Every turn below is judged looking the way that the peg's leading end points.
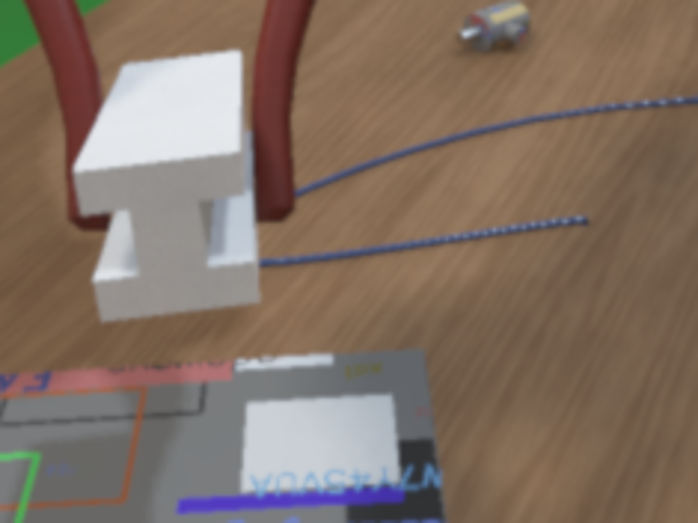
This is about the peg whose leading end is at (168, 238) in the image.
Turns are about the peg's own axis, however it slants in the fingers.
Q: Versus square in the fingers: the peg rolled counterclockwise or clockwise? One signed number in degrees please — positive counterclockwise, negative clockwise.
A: -5
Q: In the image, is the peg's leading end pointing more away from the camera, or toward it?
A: toward
